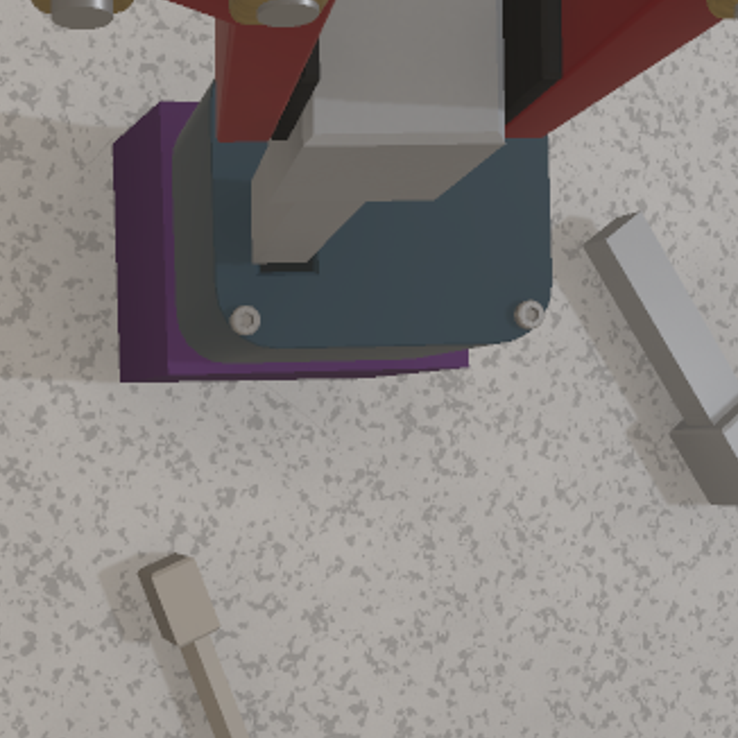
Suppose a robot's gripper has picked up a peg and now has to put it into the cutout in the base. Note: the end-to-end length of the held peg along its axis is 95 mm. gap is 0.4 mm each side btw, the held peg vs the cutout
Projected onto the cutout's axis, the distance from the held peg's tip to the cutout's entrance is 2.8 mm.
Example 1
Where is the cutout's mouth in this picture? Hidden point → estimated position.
(286, 229)
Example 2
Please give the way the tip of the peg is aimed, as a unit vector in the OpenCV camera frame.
[-0.02, 0.01, 1.00]
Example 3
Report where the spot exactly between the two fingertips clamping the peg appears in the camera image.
(380, 80)
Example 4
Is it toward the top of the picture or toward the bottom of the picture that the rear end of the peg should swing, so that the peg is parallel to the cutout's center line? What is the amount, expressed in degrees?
1° down
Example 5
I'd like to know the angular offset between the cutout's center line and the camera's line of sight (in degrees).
18
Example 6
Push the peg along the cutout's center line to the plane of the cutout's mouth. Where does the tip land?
(274, 225)
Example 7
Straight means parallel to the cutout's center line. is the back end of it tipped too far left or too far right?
left
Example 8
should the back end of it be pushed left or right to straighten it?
right
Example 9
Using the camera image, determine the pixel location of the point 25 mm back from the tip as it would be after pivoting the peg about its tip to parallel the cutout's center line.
(315, 194)
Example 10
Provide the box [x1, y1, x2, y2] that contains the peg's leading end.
[250, 181, 305, 263]
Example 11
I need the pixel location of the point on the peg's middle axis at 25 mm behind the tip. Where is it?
(299, 192)
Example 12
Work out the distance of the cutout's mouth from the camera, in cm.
22.2 cm
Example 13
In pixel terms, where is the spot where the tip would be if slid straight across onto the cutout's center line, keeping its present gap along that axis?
(290, 226)
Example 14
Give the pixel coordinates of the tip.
(278, 222)
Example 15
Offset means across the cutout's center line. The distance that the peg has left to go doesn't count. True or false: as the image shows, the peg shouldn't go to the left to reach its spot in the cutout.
True
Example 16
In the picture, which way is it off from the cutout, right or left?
left
